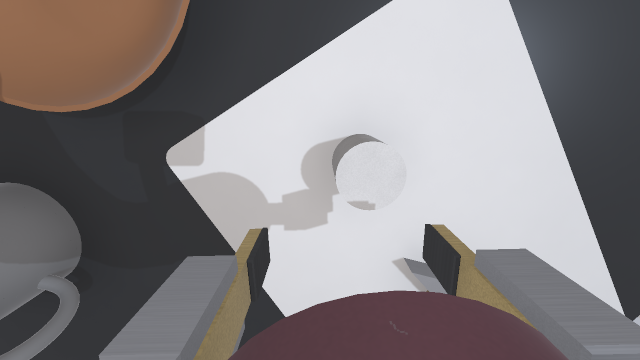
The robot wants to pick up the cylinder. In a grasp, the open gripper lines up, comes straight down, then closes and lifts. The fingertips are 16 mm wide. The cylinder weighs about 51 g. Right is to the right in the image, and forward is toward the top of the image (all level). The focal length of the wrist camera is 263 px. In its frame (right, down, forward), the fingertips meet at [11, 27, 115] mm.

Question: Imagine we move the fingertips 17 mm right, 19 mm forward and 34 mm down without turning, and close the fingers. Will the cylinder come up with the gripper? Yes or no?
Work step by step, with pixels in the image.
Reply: Open fingertips: [309, 181] and [433, 178]
Their height above the table: 52 mm
Way in: clear.
Between the pads: nothing. They close 6 mm short of it.
Answer: No
